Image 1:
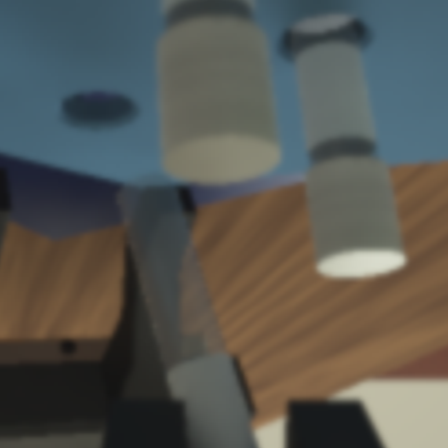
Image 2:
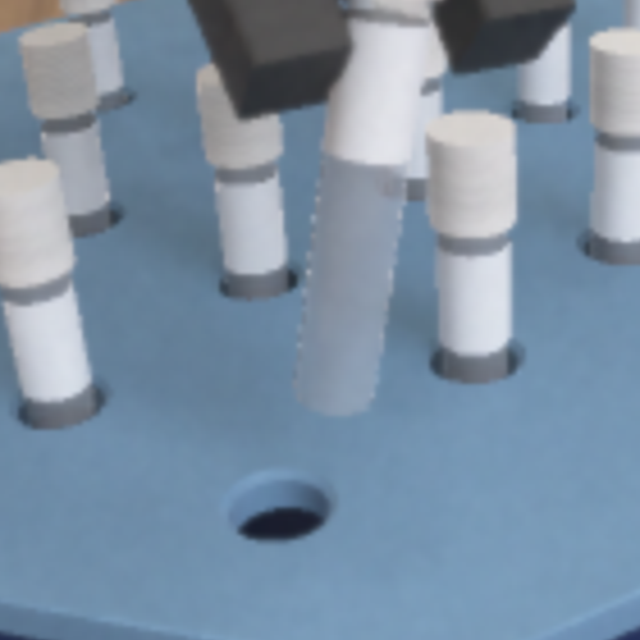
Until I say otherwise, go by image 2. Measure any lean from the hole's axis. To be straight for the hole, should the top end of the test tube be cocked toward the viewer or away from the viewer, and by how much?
Toward the viewer, 8°
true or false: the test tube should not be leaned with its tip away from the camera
false
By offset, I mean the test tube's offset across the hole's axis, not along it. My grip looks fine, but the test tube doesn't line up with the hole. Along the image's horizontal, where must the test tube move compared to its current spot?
To the left of it.
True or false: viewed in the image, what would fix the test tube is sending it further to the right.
False
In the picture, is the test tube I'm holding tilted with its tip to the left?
Yes
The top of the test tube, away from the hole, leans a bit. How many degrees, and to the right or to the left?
12° to the right
